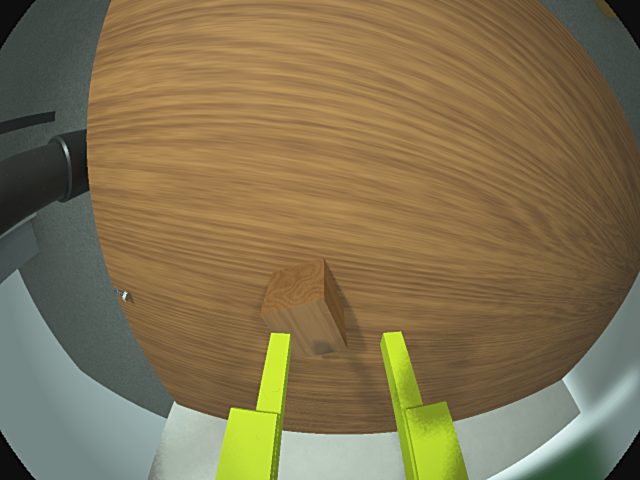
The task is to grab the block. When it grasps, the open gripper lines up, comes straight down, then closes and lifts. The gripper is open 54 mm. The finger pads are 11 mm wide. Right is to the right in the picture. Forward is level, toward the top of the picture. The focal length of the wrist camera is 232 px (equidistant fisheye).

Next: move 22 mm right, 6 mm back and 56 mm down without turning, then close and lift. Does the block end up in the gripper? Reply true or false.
false
